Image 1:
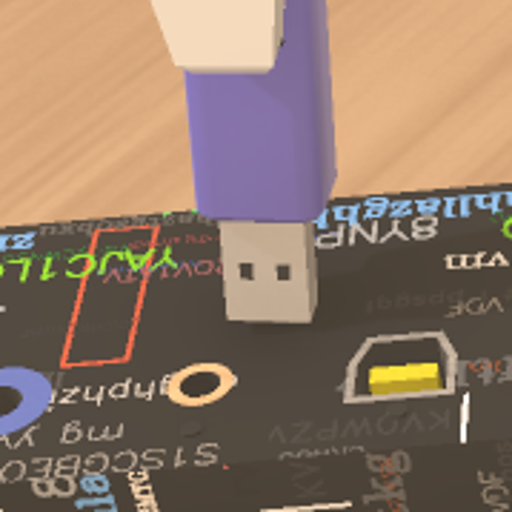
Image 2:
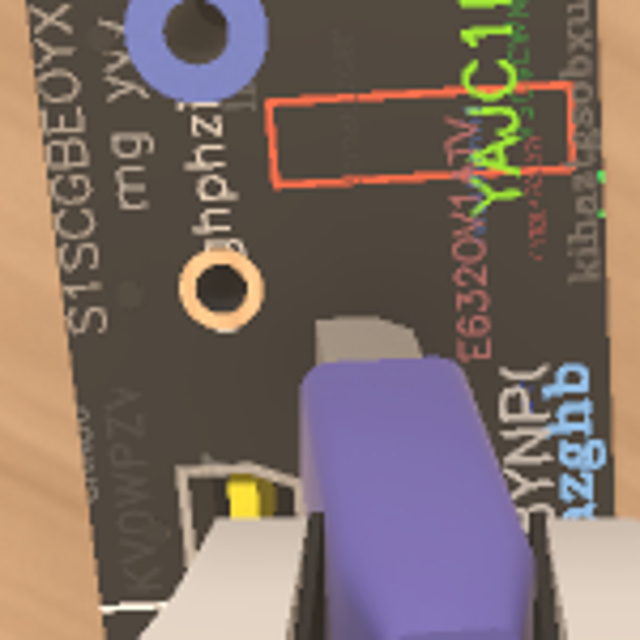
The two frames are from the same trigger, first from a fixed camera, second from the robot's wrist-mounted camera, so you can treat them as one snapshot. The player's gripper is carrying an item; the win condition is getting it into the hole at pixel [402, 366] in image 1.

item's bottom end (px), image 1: (275, 304)
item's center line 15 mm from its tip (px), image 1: (265, 168)
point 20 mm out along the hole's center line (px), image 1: (366, 198)
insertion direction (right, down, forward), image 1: [0.04, 0.79, 0.62]
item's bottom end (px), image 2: (364, 365)
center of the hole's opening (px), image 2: (244, 526)
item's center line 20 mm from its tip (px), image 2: (397, 488)
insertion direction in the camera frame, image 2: [0.01, -0.30, 0.95]
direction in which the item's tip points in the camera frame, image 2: [-0.14, -0.39, 0.91]
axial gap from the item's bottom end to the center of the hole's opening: 1 mm
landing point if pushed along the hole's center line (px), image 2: (364, 361)
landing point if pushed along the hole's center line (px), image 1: (277, 311)
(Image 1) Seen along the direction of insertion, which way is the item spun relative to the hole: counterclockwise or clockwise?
It's spun clockwise.
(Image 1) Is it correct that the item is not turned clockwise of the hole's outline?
No
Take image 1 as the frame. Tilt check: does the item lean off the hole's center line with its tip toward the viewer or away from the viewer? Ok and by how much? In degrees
7° toward
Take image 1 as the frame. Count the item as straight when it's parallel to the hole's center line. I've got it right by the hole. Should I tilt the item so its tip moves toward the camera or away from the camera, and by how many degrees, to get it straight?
Tip away from the camera, 7°
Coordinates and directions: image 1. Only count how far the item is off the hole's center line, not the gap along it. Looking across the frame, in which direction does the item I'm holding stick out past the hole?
To the left.
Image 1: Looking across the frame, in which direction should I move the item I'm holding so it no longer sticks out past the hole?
To the right.
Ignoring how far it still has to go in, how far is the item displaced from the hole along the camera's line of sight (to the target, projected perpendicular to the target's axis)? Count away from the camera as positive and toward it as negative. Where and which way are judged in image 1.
+13 mm
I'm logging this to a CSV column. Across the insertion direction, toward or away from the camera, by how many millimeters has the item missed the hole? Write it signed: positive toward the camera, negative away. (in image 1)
-13
